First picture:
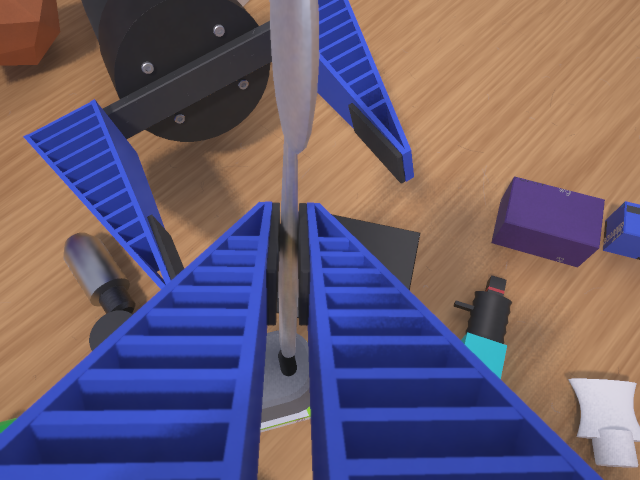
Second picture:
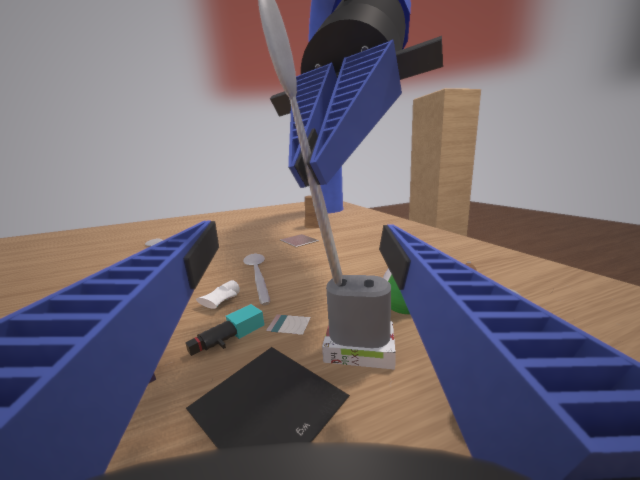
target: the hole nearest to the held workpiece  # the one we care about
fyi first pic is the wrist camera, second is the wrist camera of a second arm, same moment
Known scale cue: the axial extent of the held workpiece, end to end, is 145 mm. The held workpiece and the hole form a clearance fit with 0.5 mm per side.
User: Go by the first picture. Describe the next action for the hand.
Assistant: Tilt the held workpiece's top 6 degrees to the left and 10 degrees toward the bottom of the picture, pivoting on its lower end. Shift the held workpiece 4 mm toward the bottom of the picture. Then slide it straight in.
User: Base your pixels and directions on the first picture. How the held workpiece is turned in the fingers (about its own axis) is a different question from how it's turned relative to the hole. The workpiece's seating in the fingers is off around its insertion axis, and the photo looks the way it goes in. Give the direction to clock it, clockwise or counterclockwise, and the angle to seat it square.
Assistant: clockwise, 12°
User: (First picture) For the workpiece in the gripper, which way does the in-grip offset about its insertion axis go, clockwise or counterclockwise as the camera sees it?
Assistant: counterclockwise
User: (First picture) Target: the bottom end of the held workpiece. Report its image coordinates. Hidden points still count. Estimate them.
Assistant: (287, 349)
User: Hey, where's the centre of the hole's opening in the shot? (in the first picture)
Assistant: (287, 361)
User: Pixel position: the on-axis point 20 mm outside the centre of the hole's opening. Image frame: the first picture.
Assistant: (281, 348)
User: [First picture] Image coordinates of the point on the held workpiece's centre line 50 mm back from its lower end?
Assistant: (288, 278)
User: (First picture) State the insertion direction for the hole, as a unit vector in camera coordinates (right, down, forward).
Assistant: [0.04, 0.45, 0.89]
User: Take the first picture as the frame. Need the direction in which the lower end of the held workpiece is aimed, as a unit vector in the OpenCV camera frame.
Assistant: [-0.07, 0.60, 0.80]
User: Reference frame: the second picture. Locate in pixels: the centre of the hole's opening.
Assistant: (341, 282)
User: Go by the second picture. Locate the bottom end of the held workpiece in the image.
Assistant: (339, 283)
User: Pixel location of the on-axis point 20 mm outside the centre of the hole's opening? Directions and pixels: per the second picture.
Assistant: (340, 252)
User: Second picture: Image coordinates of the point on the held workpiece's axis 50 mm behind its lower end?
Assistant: (320, 206)
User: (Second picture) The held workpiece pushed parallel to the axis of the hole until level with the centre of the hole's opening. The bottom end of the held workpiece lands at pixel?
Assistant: (339, 285)
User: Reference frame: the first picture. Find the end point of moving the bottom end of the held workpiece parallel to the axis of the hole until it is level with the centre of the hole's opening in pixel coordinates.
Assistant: (287, 350)
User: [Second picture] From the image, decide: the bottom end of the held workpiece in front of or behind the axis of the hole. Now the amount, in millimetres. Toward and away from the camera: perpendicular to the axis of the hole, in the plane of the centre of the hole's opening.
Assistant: In front, 4 mm
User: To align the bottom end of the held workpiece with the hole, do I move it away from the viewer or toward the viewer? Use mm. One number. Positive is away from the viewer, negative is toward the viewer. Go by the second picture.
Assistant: 4
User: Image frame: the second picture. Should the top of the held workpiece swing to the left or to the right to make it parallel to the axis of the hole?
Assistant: Right
